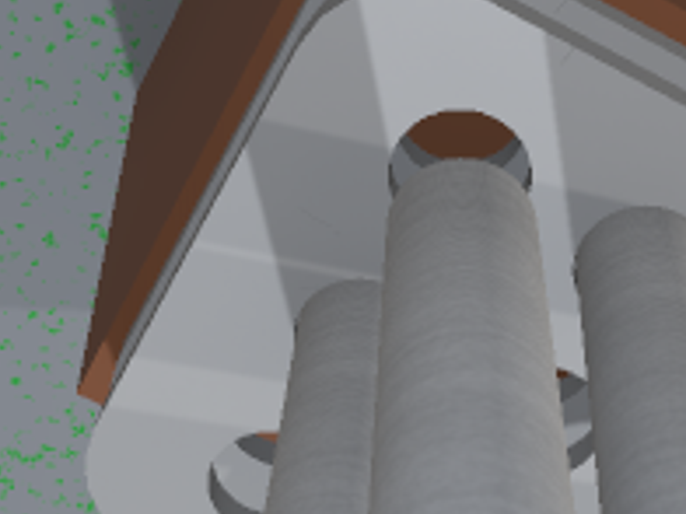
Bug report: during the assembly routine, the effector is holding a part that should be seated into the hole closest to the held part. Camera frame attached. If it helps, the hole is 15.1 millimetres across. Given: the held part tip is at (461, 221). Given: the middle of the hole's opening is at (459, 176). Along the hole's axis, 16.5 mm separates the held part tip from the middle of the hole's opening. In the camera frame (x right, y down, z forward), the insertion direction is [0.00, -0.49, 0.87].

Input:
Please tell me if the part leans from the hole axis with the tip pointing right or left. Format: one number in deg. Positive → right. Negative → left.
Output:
-1
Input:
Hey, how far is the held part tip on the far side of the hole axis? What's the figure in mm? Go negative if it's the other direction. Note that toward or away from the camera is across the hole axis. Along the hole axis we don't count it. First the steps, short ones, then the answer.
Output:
Tip at (461, 221), hole at (459, 176)
Gap along the axis ≈ 16.5 mm
Pushed straight in, it lands at (463, 152)
Its miss has a component of 23.7 px toward the camera
Scale that way ≈ 8.78 px/mm
Offset = 23.7 / 8.78 = 2.7 mm
Answer: -2.7
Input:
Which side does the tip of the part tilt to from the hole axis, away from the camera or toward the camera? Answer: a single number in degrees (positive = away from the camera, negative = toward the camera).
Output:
3
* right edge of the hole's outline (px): (531, 178)
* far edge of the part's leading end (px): (460, 272)
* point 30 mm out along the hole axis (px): (456, 313)
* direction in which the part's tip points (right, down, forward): [-0.02, -0.44, 0.90]
